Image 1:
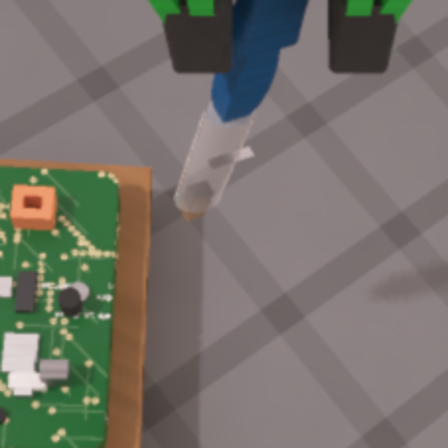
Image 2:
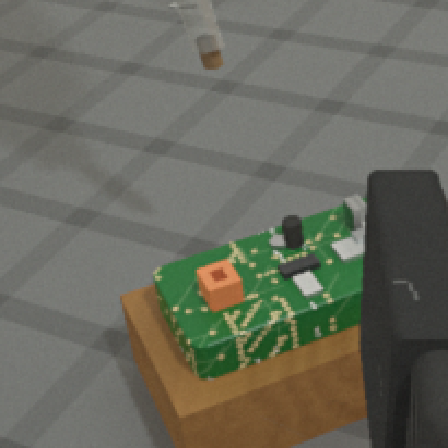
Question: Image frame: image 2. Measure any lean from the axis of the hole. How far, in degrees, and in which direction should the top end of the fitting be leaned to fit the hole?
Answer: 8° to the right
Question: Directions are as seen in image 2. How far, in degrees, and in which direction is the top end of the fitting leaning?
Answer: 8° to the left
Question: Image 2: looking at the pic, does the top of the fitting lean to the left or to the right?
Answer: left
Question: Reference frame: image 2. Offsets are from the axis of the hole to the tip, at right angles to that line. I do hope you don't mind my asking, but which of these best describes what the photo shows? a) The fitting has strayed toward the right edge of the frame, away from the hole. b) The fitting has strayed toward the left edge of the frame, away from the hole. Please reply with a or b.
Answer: a
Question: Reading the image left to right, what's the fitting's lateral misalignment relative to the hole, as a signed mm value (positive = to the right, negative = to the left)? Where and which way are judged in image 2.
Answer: +7.3 mm
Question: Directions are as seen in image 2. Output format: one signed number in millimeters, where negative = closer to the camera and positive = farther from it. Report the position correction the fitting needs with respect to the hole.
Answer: -41.4
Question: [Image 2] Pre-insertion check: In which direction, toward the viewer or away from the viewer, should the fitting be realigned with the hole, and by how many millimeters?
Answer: Toward the viewer, 41.4 mm
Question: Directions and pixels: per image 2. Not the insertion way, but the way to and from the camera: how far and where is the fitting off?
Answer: 41.4 mm too far from the camera
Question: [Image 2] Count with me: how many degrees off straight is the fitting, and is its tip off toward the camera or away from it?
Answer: 7 degrees, toward the camera.
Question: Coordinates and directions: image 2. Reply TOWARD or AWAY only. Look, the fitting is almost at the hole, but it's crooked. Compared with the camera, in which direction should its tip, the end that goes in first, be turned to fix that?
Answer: AWAY
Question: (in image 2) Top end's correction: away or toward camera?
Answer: toward
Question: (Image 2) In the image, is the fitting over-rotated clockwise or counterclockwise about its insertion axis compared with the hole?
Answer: counterclockwise
